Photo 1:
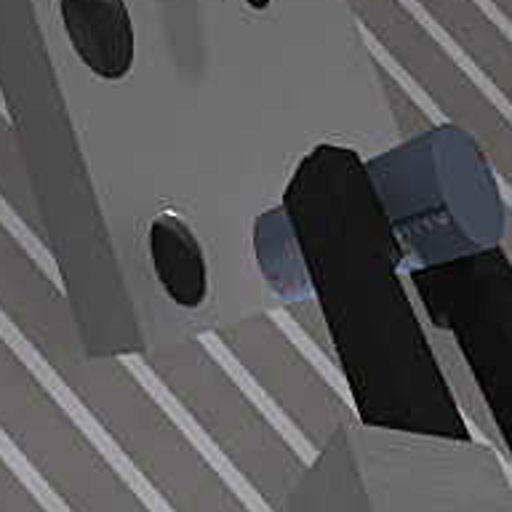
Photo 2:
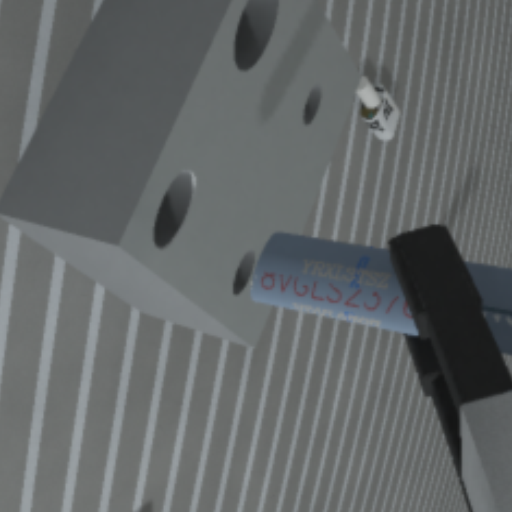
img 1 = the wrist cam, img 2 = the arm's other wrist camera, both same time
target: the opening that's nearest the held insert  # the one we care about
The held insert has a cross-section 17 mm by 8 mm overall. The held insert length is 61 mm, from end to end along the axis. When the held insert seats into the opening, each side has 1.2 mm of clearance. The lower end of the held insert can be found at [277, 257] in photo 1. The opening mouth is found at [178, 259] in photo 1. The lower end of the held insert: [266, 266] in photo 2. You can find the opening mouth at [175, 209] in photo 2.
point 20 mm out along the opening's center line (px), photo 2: [246, 224]
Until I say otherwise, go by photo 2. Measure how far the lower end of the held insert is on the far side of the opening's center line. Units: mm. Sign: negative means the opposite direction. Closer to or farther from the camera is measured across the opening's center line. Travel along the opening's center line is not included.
7.0
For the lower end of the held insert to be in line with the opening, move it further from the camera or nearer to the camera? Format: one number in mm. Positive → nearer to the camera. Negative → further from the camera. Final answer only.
7.0
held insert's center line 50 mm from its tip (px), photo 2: [480, 305]
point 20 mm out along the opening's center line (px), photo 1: [217, 245]
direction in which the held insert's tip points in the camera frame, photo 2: [-0.74, -0.13, 0.66]
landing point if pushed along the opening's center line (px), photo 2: [184, 245]
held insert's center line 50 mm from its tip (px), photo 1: [422, 202]
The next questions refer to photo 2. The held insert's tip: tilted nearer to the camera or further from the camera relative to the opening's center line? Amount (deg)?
further, 1 degree
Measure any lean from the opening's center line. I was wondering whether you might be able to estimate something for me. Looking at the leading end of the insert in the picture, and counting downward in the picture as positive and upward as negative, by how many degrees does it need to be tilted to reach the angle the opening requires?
-3°
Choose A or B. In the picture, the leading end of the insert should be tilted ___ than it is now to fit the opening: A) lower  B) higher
B
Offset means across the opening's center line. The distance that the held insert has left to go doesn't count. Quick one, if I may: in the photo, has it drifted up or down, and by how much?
Down, 7.8 mm
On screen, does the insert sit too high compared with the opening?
No
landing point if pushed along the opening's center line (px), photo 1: [226, 271]
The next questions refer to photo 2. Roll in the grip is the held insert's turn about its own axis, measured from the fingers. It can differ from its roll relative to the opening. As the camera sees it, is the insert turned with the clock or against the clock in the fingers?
against
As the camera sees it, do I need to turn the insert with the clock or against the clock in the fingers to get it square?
with
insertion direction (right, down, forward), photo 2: [-0.74, -0.18, 0.64]
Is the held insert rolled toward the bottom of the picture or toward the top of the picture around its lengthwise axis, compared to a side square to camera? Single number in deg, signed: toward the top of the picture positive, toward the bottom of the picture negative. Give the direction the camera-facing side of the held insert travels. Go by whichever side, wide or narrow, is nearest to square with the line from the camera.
21
